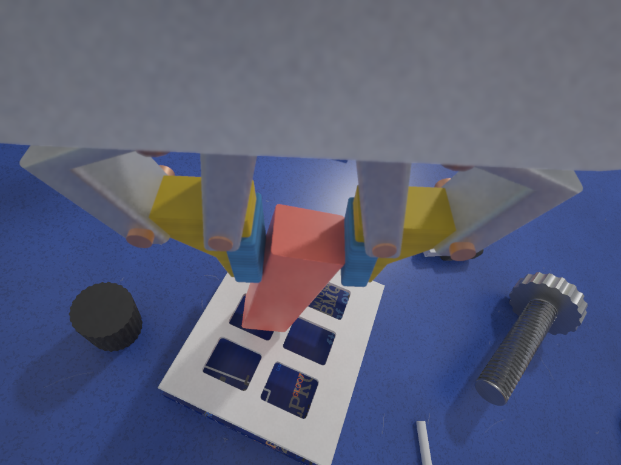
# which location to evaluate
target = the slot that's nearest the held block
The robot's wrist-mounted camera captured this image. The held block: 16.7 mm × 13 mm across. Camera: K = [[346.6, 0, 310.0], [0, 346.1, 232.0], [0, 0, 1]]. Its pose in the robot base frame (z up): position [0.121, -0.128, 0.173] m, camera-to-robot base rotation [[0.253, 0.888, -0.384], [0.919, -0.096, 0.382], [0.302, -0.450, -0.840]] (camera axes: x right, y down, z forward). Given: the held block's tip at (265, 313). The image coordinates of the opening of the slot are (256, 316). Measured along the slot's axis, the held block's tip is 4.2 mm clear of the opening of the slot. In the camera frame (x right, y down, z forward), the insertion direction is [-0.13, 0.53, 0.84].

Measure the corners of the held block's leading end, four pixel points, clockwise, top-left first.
(245, 293), (288, 299), (286, 332), (241, 327)
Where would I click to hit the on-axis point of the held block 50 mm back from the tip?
(296, 259)
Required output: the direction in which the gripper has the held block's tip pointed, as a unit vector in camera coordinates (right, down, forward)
[-0.26, 0.47, 0.84]
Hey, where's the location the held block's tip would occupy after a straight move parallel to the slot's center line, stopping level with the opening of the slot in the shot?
(265, 316)
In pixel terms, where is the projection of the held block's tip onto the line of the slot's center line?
(256, 312)
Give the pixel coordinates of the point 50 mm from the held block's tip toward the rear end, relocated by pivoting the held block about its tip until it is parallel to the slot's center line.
(269, 247)
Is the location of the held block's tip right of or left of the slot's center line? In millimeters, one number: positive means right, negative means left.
3.6
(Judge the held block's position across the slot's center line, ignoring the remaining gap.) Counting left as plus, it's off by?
-3.6 mm
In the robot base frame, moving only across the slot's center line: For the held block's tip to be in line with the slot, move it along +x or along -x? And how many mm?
-x, 1.0 mm
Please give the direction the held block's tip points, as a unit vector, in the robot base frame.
[0.03, 0.03, -1.00]
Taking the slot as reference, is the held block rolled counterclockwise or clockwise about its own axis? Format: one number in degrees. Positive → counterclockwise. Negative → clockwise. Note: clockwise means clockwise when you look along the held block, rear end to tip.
20
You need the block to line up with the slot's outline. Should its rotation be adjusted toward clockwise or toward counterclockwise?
It should be adjusted toward clockwise.
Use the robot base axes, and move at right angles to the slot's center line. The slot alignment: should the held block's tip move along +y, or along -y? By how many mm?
-y, 3.4 mm
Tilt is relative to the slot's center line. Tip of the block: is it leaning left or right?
Left.
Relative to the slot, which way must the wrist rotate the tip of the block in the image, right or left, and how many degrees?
Right, 8 degrees
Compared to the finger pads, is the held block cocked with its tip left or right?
Left
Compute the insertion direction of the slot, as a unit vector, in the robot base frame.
[0.12, 0.15, -0.98]
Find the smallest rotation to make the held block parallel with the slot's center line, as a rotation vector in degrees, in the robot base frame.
[7, -5, 0]
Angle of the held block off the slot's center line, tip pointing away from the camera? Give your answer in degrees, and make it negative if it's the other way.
3
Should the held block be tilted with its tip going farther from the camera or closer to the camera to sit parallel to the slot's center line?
Closer
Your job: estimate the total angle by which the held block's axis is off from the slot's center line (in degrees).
9°
